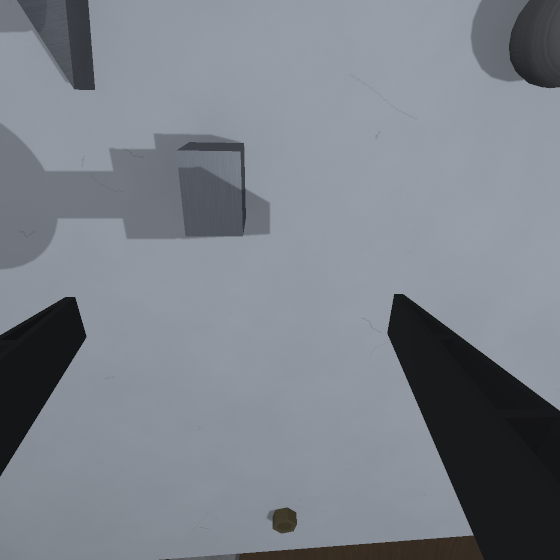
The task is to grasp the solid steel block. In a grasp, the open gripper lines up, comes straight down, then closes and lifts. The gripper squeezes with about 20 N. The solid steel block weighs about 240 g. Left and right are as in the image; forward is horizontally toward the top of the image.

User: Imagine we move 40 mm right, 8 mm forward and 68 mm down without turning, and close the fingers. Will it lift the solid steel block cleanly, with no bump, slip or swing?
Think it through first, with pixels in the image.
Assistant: Open fingertips: (220, 226) and (430, 226)
Their height above the table: 18 mm
Way in: a finger hits the solid steel block at (209, 217).
Answer: No
